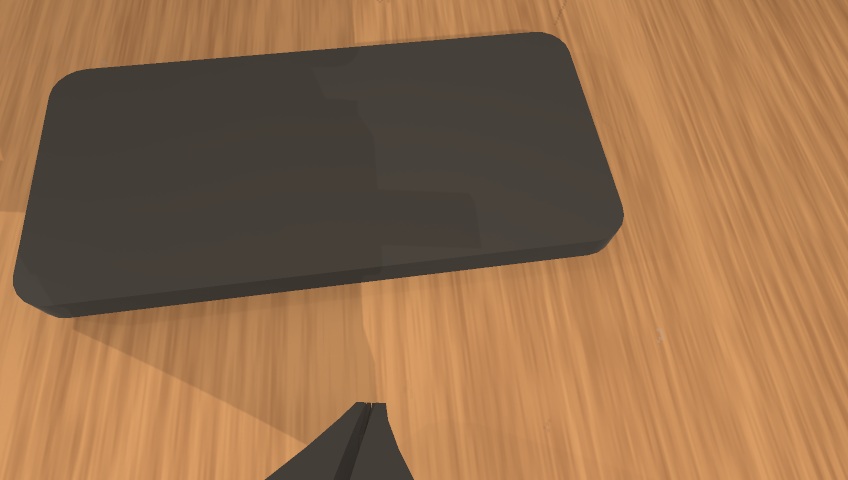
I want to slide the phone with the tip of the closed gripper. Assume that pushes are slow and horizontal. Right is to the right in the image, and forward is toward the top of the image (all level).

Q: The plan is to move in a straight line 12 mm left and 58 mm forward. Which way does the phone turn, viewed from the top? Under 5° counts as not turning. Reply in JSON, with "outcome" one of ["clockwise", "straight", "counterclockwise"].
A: {"outcome": "straight"}
